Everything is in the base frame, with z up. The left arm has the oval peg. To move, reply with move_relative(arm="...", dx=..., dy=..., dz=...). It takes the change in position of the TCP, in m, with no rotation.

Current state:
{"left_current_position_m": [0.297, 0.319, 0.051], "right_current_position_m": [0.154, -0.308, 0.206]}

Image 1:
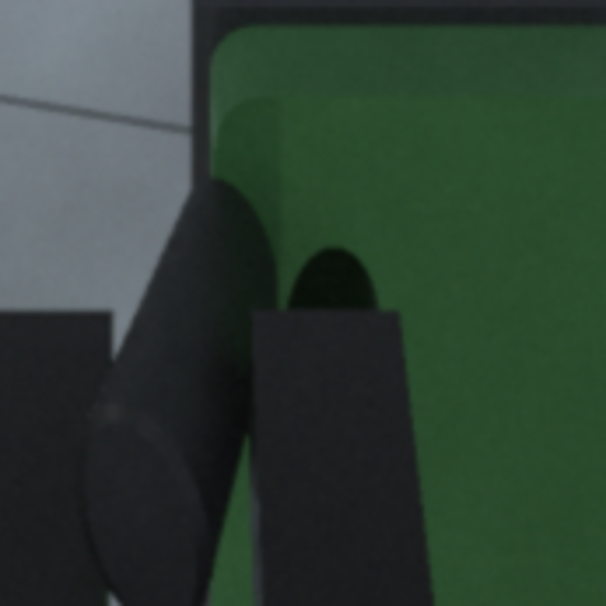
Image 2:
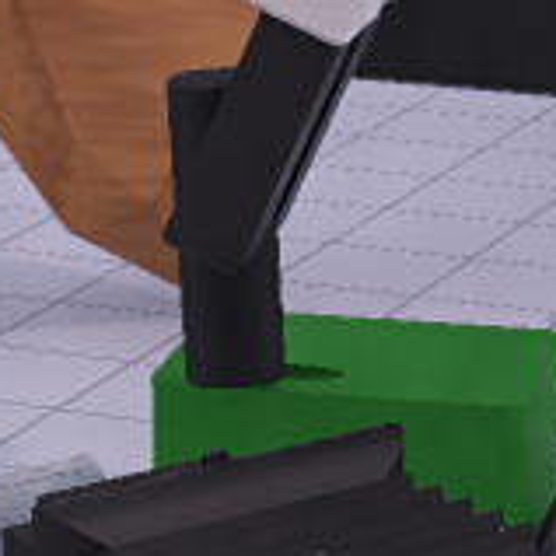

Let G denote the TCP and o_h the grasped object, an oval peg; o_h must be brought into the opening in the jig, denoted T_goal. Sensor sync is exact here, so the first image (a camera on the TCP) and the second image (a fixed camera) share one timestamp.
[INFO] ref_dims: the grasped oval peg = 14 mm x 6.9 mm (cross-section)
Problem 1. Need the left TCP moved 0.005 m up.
move_relative(arm="left", dx=0.000, dy=0.000, dz=0.005)
